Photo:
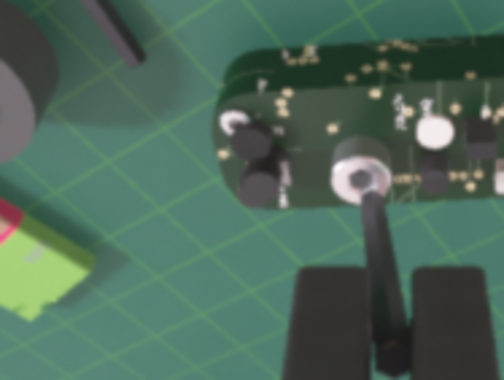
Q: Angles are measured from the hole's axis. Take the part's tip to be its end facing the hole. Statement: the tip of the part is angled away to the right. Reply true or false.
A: false
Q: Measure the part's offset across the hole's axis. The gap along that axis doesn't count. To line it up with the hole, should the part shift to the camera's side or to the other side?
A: the camera's side
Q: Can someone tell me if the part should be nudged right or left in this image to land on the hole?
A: It should be nudged left.
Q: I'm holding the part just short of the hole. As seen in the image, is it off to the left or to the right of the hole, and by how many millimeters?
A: To the right, 2.1 mm
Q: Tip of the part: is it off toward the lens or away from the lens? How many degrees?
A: Away from the lens, 26°
